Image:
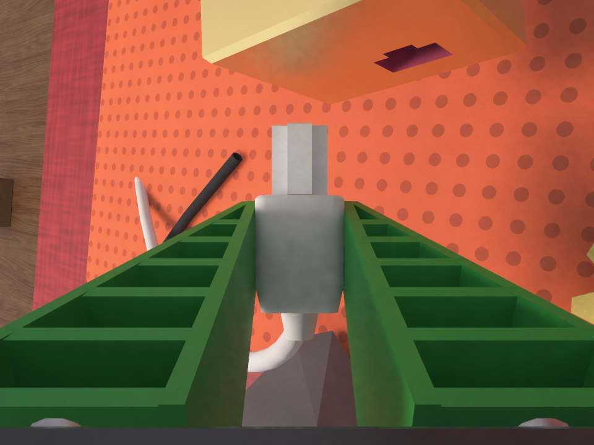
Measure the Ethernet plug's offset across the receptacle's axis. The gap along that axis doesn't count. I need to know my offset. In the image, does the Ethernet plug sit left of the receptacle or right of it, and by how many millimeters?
Left of it, 22.8 mm

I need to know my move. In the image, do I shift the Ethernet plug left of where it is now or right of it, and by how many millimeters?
Right of it, 22.8 mm

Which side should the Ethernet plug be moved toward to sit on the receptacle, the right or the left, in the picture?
right

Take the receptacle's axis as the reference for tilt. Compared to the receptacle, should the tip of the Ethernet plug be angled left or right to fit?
Left.

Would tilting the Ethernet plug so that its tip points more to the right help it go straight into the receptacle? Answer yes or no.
no

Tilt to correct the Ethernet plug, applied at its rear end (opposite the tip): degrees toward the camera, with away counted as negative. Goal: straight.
2°

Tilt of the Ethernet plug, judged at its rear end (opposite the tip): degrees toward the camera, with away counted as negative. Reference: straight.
-2°

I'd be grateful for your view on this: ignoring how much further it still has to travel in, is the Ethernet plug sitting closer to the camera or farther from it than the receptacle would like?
farther

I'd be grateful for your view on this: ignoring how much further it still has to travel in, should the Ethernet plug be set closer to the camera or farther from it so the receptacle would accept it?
closer
